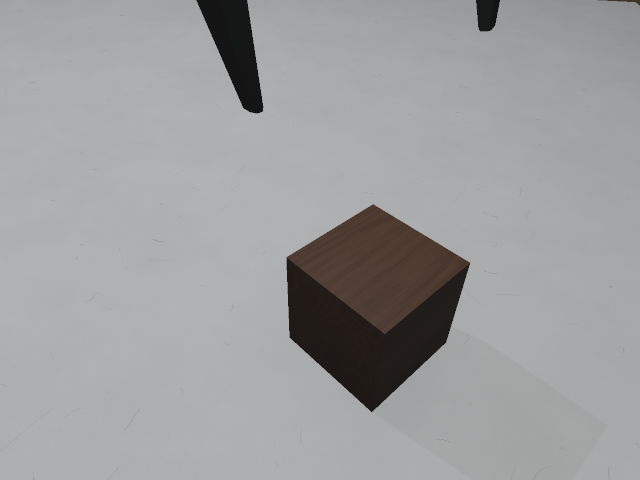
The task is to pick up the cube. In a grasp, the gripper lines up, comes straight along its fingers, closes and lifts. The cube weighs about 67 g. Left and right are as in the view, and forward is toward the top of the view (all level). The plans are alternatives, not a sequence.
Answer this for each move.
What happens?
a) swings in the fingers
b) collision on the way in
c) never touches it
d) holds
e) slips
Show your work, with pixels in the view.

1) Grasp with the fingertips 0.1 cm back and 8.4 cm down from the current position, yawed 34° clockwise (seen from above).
Open fingertips: [250, 272] and [479, 257]
Their height above the table: 3.0 cm
Way in: clear.
The fingers overlap it by 1.9 cm from their tips.
They meet a corner or a slope.
That's too steep for friction to hold.
Answer: e

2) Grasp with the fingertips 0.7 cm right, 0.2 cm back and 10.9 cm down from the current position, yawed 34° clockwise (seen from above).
Open fingertips: [271, 311] and [483, 297]
Their height above the table: 0.6 cm
Way in: clear.
The fingers overlap it by 4.4 cm from their tips.
They meet a corner or a slope.
That's too steep for friction to hold.
Answer: e

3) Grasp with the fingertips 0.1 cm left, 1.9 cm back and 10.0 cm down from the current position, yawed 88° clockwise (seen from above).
Open fingertips: [290, 259] and [463, 400]
Their height above the table: 1.5 cm
Way in: clear.
The fingers overlap it by 3.5 cm from their tips.
Width at the pads: 4.7 cm
Once gripped, the pads press on it head-on.
Weight: about 67 g
Center of mass: [372, 303]
The pads can hold that.
Answer: d

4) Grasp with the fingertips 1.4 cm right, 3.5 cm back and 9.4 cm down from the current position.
Open fingertips: [309, 423] and [484, 287]
Their height above the table: 2.0 cm
Way in: clear.
The fingers overlap it by 3.0 cm from their tips.
Width at the pads: 4.7 cm
Once gripped, the pads press on it head-on.
Weight: about 67 g
Center of mass: [372, 303]
The pads can hold that.
Answer: d

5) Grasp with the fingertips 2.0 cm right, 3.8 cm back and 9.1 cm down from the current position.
Open fingertips: [330, 425] and [503, 285]
Their height above the table: 2.4 cm
Way in: clear.
The fingers overlap it by 2.6 cm from their tips.
Width at the pads: 4.7 cm
Once gripped, the pads press on it head-on.
Weight: about 67 g
Center of mass: [372, 303]
The pads can hold that.
Answer: d

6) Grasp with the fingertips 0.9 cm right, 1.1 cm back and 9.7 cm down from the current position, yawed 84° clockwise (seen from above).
Open fingertips: [306, 248] and [492, 371]
Their height above the table: 1.7 cm
Way in: clear.
The fingers overlap it by 3.2 cm from their tips.
Width at the pads: 4.8 cm
Once gripped, the pads press on it head-on.
Weight: about 67 g
Center of mass: [372, 303]
The pads can hold that.
Answer: d
